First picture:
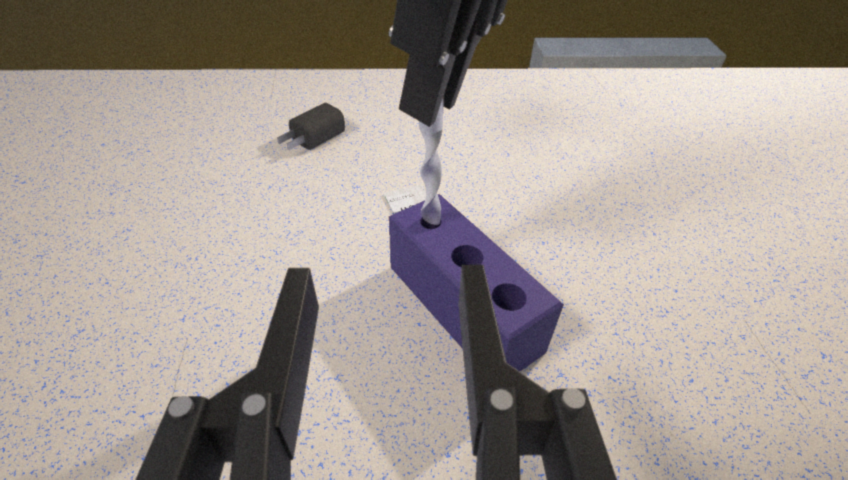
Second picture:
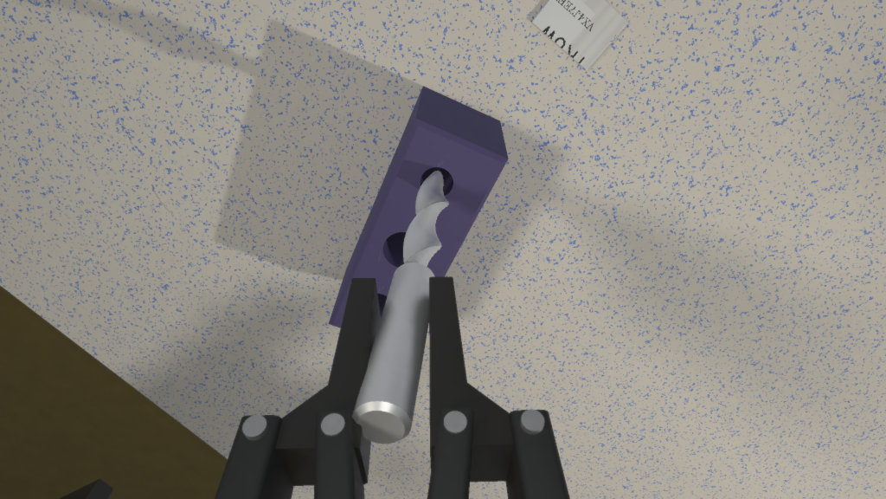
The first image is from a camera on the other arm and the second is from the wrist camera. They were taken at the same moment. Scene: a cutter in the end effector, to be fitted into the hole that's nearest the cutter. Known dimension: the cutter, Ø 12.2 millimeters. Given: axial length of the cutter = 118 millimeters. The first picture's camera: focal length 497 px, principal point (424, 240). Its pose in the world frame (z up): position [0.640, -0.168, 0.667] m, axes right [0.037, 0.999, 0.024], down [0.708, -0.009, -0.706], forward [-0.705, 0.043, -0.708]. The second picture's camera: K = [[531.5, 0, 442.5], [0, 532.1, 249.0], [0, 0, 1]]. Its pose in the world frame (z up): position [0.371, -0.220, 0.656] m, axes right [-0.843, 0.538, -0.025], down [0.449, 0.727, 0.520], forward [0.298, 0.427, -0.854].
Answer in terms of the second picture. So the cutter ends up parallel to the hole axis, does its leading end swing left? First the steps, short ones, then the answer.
Leading end at (436, 184)
50 mm back along its center line: (421, 250)
If it were straight, that would be at (430, 252)
The difference has a component of 9.5 px left
At about 3.23 px/mm, that's 9.5 / 3.23 = 2.9 mm
Its tail end leans asin(2.9 / 50) = 3° that way, so its leading end points right
Final answer: Yes

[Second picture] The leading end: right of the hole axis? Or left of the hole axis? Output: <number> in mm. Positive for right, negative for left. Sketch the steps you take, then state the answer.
Leading end at (436, 184), hole at (436, 182)
Gap along the axis ≈ 1.8 mm
Pushed straight in, it lands at (436, 182)
Its miss has a component of 0.3 px left
Scale that way ≈ 2.54 px/mm
Offset = 0.3 / 2.54 = 0.1 mm
Final answer: -0.1
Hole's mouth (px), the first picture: (430, 221)
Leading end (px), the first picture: (430, 219)
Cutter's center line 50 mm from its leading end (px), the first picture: (430, 152)
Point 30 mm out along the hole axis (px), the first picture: (432, 182)
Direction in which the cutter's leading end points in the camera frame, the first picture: [0.01, 0.67, 0.74]
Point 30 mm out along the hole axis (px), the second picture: (433, 218)
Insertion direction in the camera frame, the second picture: [0.02, -0.52, 0.85]
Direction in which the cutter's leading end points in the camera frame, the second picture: [0.08, -0.51, 0.85]
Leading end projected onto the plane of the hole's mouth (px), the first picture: (430, 221)
